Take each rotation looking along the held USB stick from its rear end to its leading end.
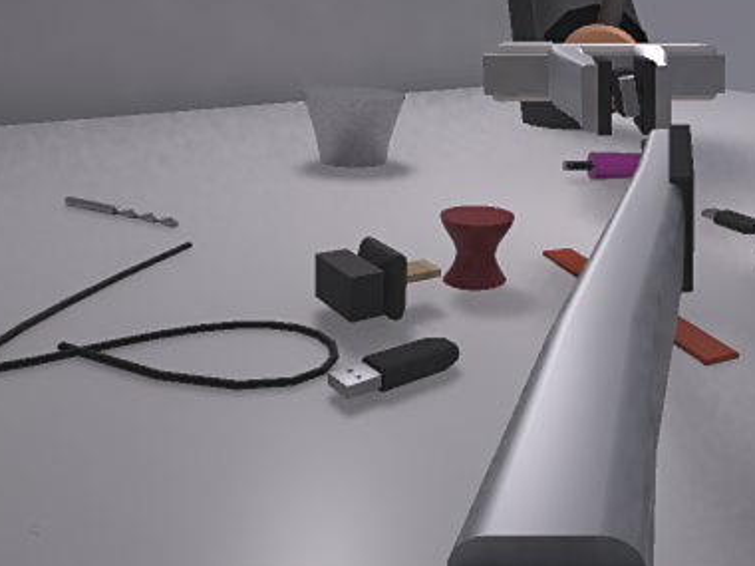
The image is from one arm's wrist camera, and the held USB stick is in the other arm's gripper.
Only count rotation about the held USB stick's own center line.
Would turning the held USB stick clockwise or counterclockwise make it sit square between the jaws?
Counterclockwise
